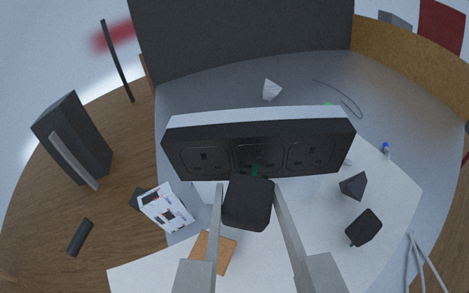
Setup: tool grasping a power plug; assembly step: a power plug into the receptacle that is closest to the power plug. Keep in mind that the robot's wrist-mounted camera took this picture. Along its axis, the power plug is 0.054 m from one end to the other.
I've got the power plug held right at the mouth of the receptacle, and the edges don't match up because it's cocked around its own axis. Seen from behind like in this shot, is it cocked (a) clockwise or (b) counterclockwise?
a
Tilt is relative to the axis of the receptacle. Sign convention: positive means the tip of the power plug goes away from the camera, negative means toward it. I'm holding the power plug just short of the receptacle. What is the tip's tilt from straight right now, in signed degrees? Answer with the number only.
-3
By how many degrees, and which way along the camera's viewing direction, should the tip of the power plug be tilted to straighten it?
3° away from the camera
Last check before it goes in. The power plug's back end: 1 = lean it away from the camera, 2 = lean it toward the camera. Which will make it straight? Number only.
2
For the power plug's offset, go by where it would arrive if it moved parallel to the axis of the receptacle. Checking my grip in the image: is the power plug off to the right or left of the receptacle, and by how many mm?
Left, 4 mm
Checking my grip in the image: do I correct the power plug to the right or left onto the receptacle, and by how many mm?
Right, 4 mm
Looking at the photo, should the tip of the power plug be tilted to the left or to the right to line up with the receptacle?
To the left.
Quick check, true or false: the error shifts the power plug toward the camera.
False
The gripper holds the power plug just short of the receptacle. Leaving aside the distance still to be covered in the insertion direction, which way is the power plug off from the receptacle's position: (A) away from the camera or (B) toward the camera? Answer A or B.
A
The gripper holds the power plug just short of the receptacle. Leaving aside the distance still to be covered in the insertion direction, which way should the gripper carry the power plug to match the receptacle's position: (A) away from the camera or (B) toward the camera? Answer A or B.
B
